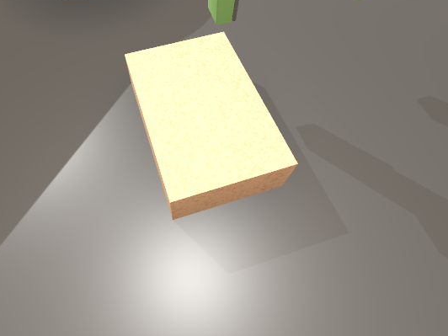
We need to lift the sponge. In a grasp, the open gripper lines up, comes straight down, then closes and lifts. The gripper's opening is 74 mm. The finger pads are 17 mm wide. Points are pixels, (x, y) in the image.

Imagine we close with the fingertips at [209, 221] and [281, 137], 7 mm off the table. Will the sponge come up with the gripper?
No
